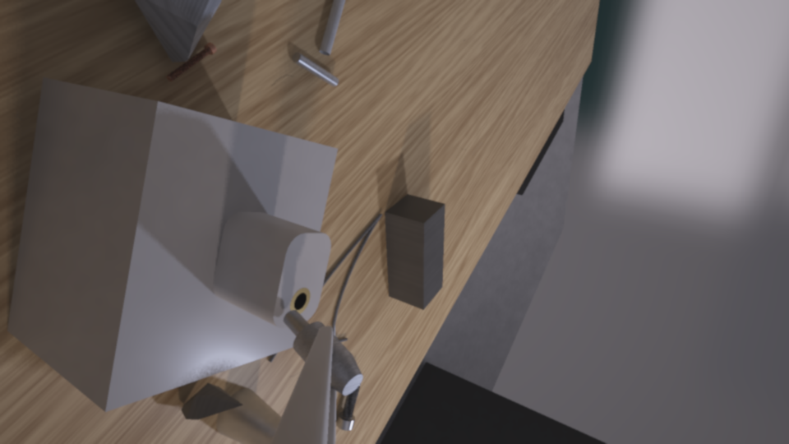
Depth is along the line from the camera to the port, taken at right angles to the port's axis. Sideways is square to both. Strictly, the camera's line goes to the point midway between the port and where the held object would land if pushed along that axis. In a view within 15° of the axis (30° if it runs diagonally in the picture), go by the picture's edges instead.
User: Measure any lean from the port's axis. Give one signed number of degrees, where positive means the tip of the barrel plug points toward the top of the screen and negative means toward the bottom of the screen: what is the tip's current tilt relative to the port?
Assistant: 17

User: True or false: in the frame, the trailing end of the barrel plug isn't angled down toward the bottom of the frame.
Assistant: False

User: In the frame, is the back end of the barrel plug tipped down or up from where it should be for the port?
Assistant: down

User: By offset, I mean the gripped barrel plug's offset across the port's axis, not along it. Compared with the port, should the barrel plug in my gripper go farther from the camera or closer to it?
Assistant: It should go farther from the camera.

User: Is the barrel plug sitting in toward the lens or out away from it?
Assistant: in

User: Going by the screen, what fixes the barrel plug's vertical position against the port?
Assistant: Bring it higher

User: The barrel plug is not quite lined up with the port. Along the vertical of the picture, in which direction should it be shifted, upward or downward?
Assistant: Upward
